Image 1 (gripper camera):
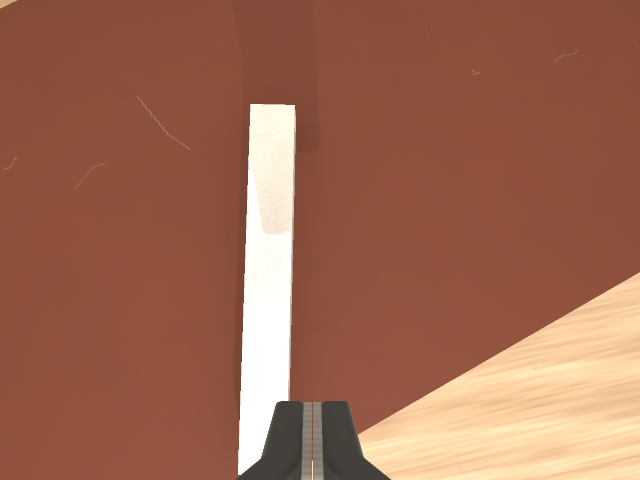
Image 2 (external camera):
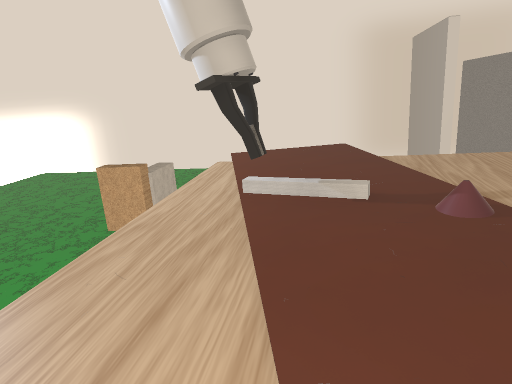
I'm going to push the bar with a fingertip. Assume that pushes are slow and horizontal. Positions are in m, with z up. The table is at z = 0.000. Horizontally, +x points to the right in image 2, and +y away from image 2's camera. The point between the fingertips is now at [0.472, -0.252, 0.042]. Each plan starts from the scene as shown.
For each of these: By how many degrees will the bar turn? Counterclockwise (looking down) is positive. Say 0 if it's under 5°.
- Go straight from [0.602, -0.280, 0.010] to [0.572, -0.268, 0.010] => 0
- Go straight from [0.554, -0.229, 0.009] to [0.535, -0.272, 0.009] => -24
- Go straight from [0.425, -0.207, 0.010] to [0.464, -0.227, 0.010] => 0
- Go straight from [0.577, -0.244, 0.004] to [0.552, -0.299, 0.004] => -33
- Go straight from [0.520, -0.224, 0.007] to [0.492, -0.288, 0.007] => 46
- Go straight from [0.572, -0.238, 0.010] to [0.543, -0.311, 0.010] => -41
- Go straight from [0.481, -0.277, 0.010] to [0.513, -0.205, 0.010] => -49
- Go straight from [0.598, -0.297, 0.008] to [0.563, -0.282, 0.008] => 0
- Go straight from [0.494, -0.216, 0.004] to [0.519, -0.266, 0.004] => 26
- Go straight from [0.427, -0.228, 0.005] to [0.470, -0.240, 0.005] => 0
